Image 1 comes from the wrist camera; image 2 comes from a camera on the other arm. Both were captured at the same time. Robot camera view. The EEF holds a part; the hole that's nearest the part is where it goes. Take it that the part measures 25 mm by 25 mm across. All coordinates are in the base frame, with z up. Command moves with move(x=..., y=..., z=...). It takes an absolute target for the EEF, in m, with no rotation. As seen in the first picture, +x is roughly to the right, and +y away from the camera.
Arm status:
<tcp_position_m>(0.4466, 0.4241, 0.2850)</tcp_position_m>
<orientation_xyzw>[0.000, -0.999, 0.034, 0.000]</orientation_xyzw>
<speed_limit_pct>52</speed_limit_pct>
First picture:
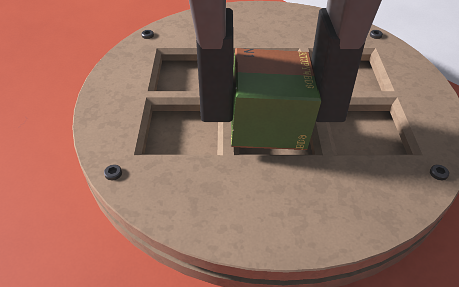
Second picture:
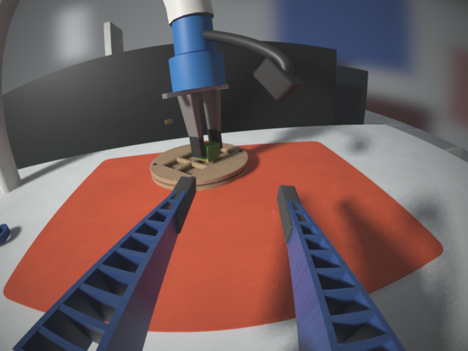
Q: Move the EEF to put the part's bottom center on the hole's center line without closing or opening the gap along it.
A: move(x=0.4501, y=0.4278, z=0.2850)
